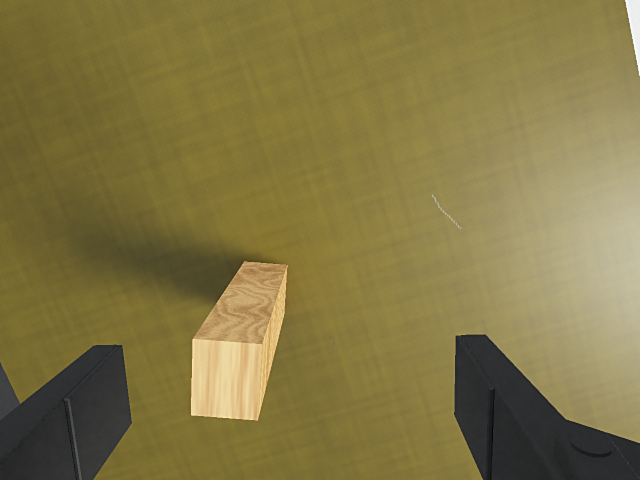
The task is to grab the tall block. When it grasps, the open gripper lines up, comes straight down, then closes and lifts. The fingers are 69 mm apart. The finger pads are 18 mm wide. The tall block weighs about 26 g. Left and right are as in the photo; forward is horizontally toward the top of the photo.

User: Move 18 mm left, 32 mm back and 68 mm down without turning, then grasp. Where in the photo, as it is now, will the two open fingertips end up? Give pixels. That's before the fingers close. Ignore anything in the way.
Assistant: (158, 373) and (351, 367)

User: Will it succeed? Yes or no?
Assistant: Yes
